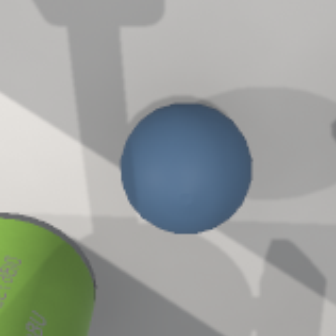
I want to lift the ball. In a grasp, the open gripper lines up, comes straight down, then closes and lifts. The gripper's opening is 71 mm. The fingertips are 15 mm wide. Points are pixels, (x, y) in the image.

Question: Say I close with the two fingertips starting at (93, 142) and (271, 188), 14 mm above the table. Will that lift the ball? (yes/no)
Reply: yes
